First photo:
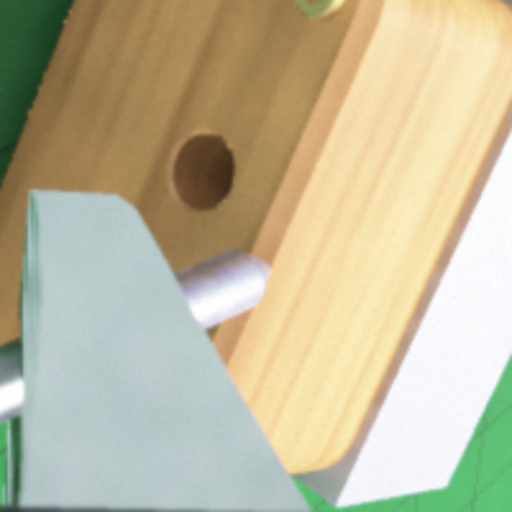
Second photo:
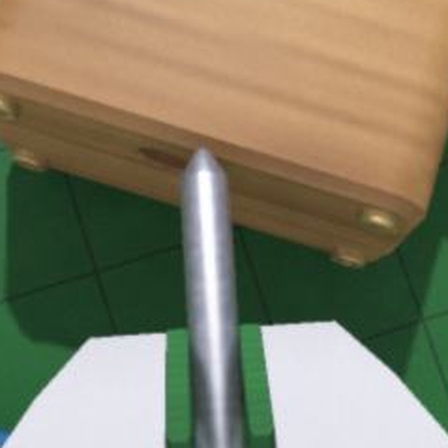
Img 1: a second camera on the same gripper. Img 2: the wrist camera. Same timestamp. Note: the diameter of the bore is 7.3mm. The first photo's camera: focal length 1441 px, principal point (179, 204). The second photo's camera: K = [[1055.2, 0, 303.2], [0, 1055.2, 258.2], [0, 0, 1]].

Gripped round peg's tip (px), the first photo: (264, 268)
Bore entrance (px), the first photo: (200, 171)
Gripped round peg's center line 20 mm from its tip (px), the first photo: (103, 338)
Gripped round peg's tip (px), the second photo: (202, 150)
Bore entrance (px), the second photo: (165, 161)
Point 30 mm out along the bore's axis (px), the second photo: (88, 397)
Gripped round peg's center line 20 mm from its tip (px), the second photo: (213, 326)
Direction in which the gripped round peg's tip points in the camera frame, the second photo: [-0.08, -0.98, 0.18]
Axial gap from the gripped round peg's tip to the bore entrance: 0.4 mm
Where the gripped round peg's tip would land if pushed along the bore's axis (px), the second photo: (203, 147)
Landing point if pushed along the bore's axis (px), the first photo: (266, 268)

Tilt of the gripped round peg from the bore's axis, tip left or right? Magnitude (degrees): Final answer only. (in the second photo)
20° left

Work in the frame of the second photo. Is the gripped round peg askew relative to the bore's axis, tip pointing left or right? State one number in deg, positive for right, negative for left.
-20

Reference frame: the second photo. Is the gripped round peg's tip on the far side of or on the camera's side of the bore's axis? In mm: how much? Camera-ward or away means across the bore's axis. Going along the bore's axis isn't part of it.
11.4 mm to the camera's side

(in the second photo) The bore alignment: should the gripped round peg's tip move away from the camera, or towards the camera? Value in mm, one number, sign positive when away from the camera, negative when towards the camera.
11.4

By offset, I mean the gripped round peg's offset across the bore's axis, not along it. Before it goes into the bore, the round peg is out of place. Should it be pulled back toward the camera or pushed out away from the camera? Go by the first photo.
Pushed out
